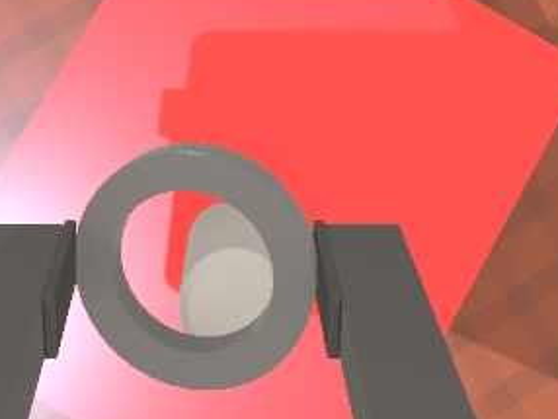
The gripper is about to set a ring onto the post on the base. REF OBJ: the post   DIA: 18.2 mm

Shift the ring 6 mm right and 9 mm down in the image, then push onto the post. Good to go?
Not yet. Swing the ring's back end 13 degrees right and 13 degrees up in the image, pivoting on its leading end. Then make that move, and push it straight on.
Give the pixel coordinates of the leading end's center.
(198, 259)
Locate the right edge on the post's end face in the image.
(281, 308)
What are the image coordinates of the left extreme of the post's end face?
(188, 308)
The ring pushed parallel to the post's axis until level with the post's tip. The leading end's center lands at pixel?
(198, 250)
